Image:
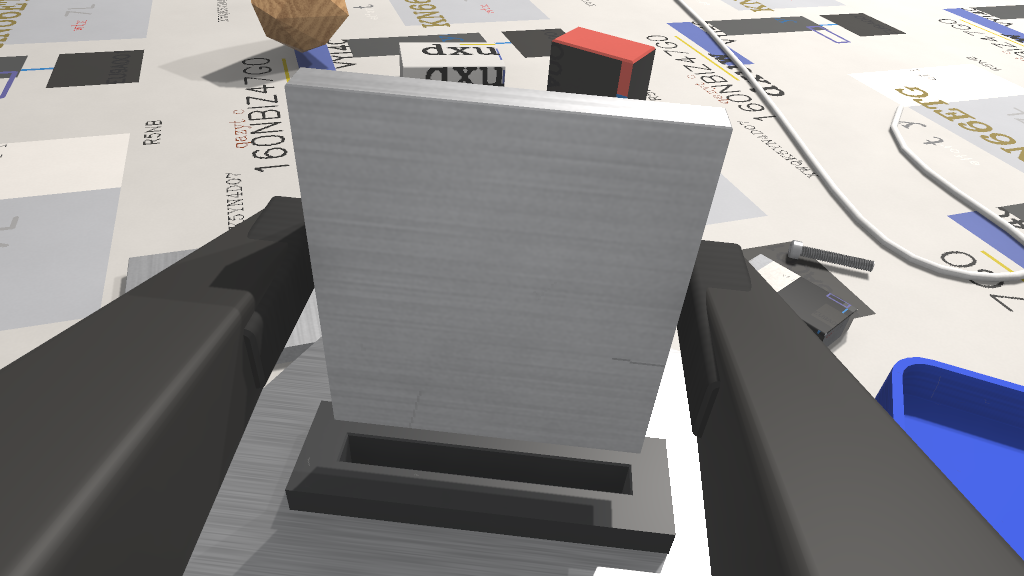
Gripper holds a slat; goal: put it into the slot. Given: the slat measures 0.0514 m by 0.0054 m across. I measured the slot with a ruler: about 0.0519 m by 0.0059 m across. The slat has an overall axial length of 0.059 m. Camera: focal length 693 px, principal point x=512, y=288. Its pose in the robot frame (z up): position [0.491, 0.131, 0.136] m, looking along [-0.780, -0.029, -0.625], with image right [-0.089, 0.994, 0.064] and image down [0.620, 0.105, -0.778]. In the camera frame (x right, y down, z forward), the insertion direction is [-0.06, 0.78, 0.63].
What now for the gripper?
It's lined up and straight, so guide it straight in.
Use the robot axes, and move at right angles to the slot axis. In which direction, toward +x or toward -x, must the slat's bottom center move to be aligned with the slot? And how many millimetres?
0 mm
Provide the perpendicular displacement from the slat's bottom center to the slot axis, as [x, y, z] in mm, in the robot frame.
[0.0, 0.0, 0.0]
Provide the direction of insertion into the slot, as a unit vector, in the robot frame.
[0.00, 0.00, -1.00]
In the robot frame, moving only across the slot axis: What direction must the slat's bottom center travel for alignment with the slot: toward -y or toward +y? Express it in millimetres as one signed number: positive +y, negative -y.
0
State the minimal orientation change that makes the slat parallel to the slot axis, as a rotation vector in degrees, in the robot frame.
[0, 0, 0]
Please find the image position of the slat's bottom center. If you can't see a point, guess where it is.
x=488, y=424
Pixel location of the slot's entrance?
x=485, y=462
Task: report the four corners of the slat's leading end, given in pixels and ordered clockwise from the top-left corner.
x=343, y=396, x=638, y=428, x=640, y=454, x=334, y=420
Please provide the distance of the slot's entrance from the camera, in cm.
12.9 cm
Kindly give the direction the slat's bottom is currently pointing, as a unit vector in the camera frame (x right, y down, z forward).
[-0.06, 0.78, 0.63]
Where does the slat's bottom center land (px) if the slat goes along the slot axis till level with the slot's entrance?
x=485, y=463
